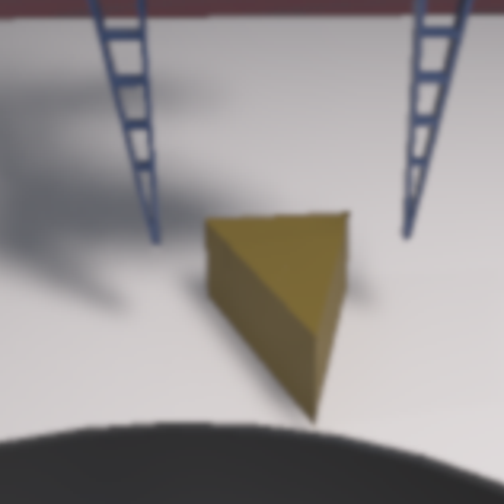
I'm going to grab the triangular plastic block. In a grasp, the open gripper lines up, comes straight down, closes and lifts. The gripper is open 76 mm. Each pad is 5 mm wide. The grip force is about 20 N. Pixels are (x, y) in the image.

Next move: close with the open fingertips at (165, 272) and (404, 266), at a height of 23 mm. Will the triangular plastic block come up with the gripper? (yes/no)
yes
